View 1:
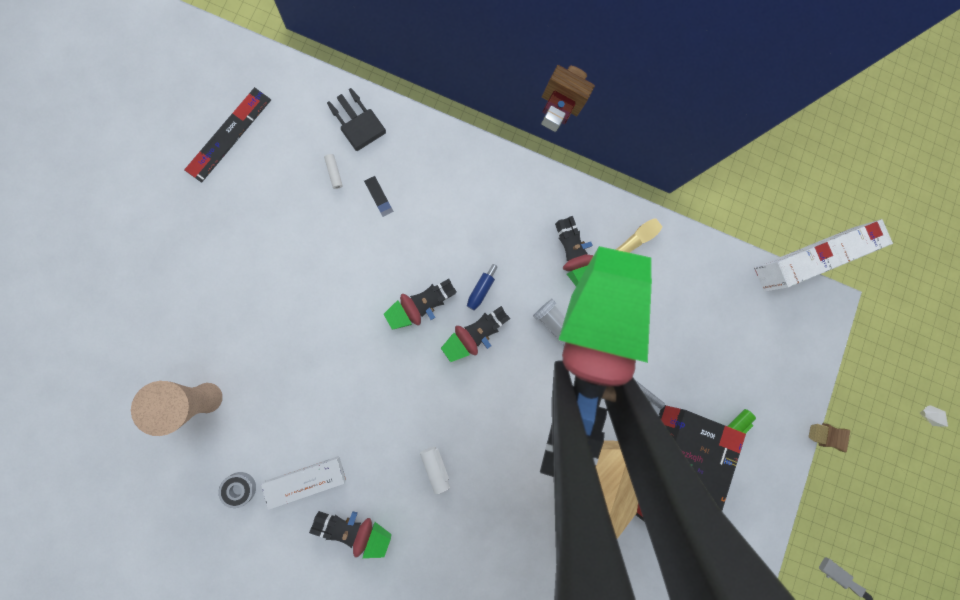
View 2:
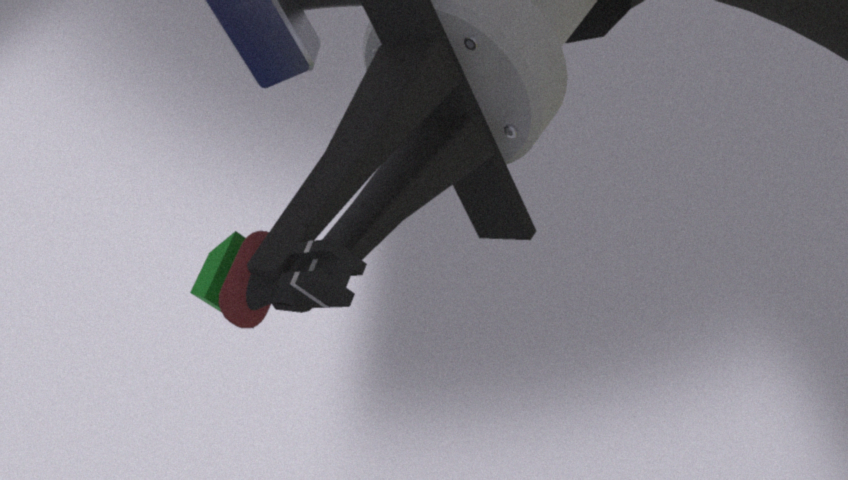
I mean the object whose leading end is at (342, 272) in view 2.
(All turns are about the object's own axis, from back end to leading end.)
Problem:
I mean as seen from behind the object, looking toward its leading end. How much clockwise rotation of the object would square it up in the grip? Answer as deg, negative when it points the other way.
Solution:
-18
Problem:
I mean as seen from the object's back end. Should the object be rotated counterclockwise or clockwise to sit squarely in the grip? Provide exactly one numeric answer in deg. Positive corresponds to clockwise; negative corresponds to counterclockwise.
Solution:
-18
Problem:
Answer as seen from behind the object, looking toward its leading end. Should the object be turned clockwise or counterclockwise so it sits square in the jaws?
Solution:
counterclockwise
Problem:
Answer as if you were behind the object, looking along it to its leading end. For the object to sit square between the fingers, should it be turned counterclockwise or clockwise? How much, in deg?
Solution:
18 degrees counterclockwise
